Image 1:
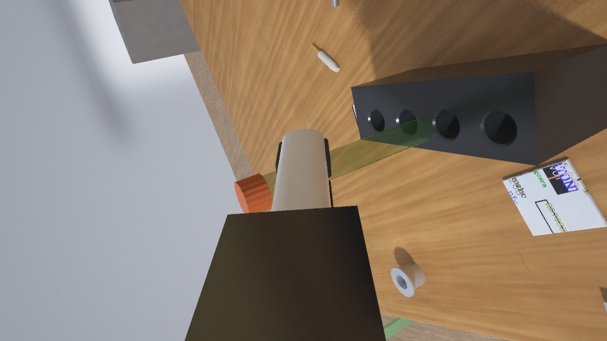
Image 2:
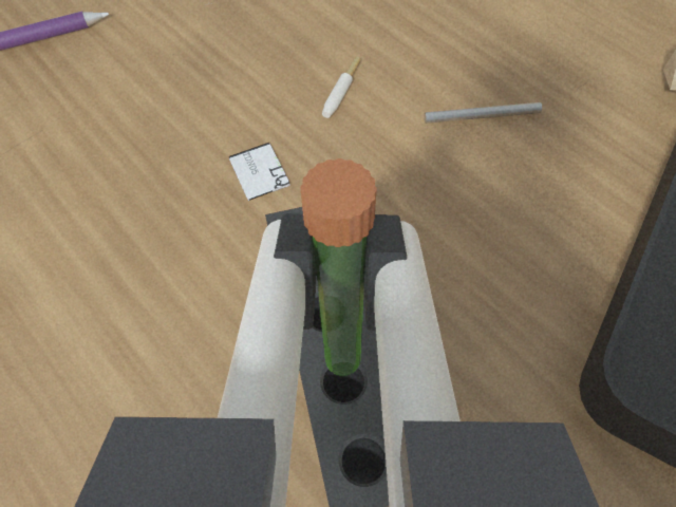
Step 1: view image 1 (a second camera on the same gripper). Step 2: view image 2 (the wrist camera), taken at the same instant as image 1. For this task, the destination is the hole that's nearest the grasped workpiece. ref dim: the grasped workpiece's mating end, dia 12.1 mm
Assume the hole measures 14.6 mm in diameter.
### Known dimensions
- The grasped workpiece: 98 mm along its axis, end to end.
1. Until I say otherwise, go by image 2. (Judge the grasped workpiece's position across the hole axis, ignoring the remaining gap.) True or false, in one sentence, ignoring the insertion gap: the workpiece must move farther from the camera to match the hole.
False, it must not move farther from the camera.
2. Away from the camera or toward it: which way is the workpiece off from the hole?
away
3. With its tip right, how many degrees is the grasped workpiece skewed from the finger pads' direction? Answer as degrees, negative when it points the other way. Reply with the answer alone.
1.1
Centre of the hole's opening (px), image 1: (445, 125)
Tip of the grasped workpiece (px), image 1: (424, 129)
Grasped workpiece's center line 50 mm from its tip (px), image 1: (342, 160)
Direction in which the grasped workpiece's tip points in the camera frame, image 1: [0.87, -0.33, 0.37]
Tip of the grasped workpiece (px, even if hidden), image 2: (342, 359)
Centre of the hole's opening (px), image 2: (343, 380)
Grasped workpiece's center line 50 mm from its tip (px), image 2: (341, 294)
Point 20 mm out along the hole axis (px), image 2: (343, 361)
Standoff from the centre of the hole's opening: 10.0 mm
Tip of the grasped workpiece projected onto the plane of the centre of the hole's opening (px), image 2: (343, 369)
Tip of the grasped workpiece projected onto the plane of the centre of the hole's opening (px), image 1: (438, 123)
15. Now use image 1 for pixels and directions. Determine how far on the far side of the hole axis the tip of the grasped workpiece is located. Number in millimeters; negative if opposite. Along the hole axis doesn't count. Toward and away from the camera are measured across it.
3.6
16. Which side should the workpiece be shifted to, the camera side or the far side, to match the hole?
The camera side, 3.6 mm.
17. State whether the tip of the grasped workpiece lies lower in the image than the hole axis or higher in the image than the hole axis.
Higher
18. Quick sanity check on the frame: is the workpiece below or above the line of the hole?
Above
